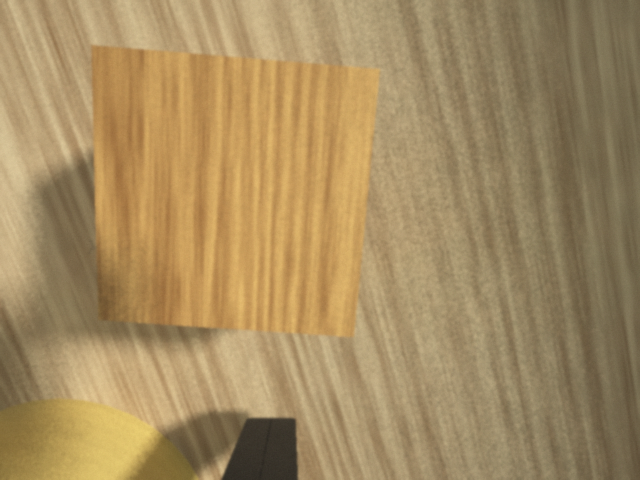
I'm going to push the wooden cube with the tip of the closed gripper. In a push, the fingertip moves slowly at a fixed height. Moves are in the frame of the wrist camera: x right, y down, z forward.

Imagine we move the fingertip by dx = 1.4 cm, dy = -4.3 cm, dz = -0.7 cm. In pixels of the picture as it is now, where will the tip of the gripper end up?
[332, 252]

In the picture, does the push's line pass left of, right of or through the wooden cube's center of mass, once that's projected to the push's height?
Right of it

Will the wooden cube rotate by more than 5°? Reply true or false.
true

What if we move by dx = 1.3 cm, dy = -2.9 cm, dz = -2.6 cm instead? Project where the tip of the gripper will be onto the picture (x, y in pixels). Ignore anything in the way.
[329, 334]

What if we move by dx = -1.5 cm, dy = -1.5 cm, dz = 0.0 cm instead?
[211, 366]
